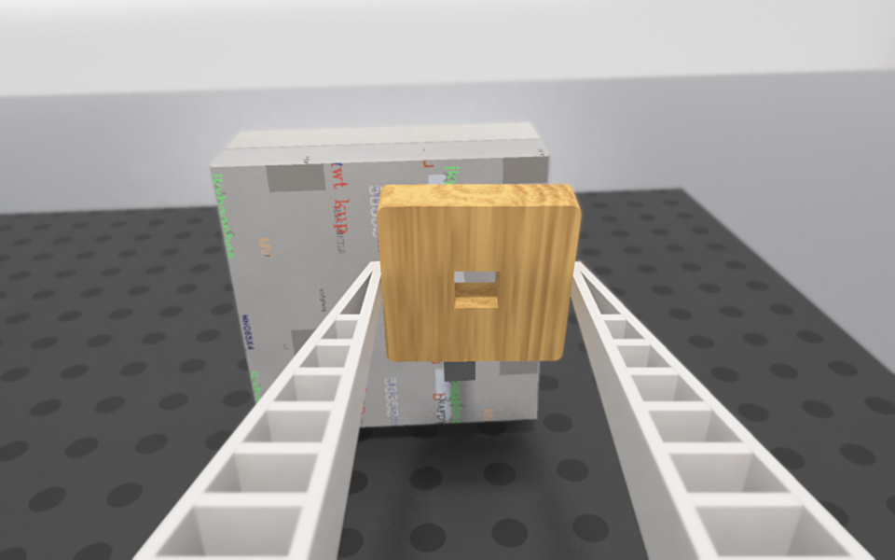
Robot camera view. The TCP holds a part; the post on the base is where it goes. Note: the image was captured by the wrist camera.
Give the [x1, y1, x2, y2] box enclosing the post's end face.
[443, 353, 475, 381]

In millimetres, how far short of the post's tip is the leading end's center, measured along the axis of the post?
6.8 mm

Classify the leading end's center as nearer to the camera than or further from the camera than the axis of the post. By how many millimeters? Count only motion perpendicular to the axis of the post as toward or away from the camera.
Nearer, 33.4 mm

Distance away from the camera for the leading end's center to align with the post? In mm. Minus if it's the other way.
33.4

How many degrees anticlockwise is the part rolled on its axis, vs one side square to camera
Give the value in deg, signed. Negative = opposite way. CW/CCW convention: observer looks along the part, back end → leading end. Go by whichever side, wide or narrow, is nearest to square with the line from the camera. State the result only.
-5

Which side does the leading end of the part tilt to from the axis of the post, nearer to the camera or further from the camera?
Nearer

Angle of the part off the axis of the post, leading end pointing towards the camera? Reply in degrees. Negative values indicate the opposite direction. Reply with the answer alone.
8

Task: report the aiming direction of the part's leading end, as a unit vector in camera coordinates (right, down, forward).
[-0.02, -0.57, 0.82]

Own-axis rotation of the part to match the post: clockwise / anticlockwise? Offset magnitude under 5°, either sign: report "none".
none

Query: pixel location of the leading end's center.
(474, 264)

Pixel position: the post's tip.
(459, 367)

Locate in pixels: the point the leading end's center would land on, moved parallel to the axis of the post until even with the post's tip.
(472, 253)

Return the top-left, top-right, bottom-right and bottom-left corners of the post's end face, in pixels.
(443, 355), (475, 353), (475, 380), (444, 381)
